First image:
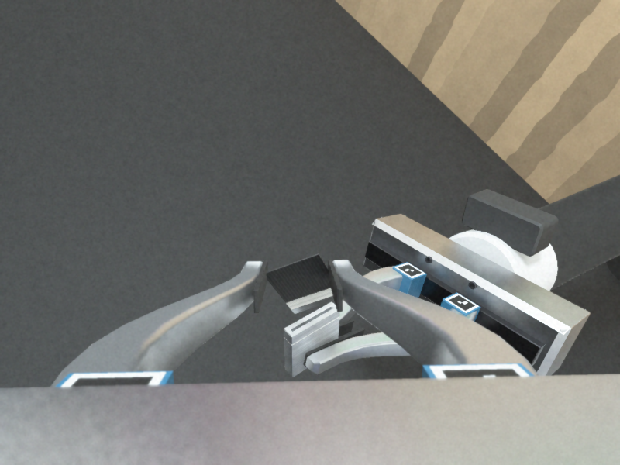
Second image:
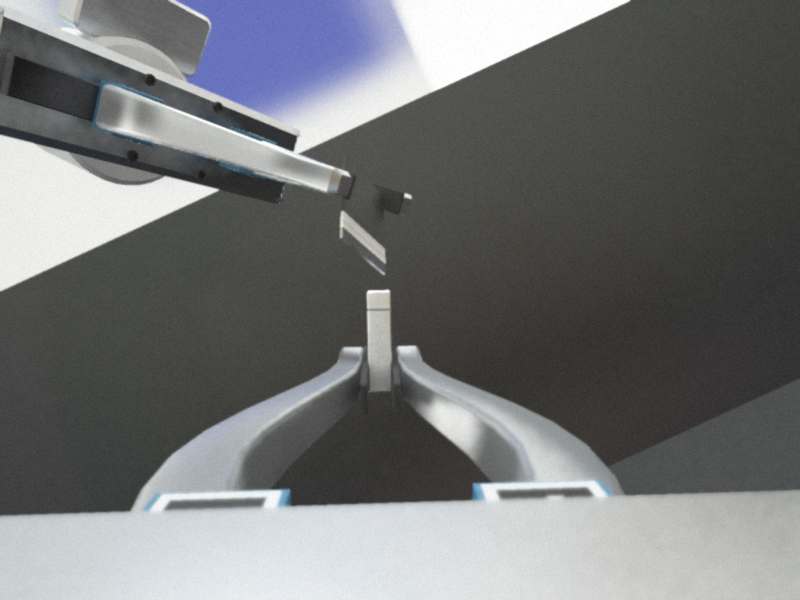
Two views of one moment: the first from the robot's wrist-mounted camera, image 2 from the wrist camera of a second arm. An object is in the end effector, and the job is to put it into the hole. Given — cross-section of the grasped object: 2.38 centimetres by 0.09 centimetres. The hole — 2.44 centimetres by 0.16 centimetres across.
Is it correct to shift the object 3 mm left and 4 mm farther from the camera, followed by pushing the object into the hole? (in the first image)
No. Swing the object's back end 20 degrees right and 17 degrees farther from the camera, pivoting on its leading end. Twist it 33 degrees counterclockwise, as seen from its back end. Then make that move, and slide it straight in.

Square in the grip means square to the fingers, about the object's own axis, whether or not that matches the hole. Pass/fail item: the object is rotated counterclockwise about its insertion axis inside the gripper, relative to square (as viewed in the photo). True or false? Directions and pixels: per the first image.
True

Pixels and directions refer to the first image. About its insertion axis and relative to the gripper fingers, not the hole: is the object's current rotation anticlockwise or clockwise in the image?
anticlockwise
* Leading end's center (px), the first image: (318, 304)
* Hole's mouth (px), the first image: (312, 318)
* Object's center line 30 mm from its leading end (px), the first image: (293, 268)
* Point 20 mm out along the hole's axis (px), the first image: (313, 285)
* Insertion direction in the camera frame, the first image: [-0.01, 0.84, 0.54]
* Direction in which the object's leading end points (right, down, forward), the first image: [0.35, 0.61, 0.72]
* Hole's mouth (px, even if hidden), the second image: (378, 294)
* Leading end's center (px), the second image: (363, 257)
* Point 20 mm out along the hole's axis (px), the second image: (377, 230)
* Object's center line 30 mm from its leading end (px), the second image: (364, 184)
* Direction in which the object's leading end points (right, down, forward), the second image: [0.03, 0.87, -0.50]
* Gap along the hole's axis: 12 mm
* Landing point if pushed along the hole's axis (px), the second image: (364, 294)
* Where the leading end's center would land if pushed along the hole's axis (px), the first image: (318, 323)
